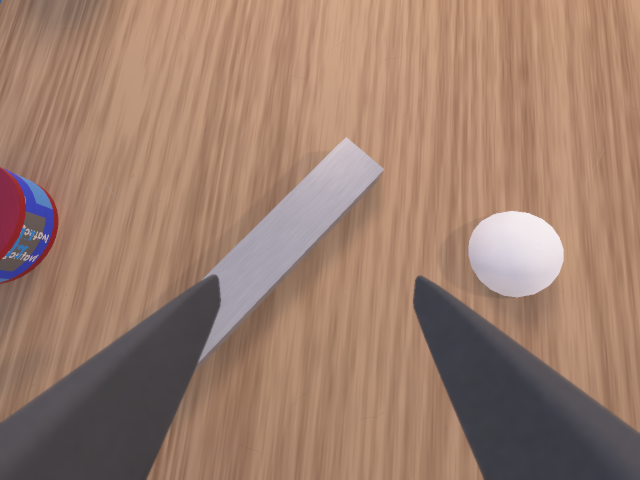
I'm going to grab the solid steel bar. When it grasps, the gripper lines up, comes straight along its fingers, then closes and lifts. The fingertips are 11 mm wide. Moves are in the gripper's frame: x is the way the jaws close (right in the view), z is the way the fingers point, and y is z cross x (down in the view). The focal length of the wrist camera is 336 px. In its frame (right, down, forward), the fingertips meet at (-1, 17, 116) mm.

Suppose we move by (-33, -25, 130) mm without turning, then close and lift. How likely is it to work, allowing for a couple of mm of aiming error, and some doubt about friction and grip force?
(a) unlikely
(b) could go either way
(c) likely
a

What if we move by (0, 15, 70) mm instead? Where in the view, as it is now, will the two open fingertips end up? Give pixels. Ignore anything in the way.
(257, 258) and (377, 259)

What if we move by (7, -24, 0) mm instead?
(236, 221) and (444, 222)

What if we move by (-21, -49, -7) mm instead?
(124, 140) and (363, 142)

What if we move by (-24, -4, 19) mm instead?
(170, 258) and (340, 259)
